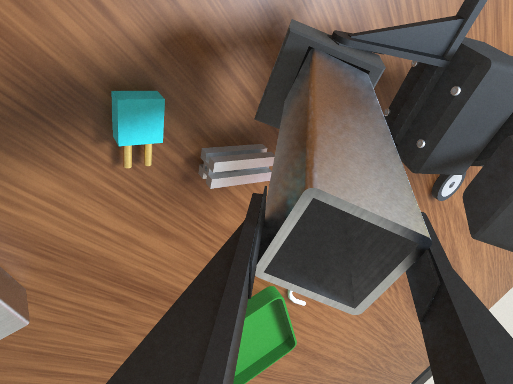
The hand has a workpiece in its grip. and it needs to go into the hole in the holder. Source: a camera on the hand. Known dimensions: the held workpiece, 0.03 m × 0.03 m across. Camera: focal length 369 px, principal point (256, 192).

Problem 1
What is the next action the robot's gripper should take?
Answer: Twist the workpiece 4° counterclockwise, as seen from its rear end. Then guide it straight in.
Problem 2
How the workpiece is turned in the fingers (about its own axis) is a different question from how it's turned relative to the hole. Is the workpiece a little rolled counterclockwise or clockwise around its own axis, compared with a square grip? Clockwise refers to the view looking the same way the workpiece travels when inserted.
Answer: Clockwise
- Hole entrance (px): (325, 89)
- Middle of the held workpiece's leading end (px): (325, 90)
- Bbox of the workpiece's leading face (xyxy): [283, 46, 370, 129]
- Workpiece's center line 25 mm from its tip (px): (326, 110)
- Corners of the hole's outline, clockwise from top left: (308, 46), (370, 71), (339, 127), (283, 105)
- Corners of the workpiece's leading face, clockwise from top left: (312, 46), (370, 75), (336, 129), (283, 104)
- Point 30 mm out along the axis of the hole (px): (326, 113)
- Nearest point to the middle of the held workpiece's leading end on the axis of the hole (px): (325, 90)
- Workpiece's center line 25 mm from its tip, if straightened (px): (326, 110)
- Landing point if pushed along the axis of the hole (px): (325, 89)
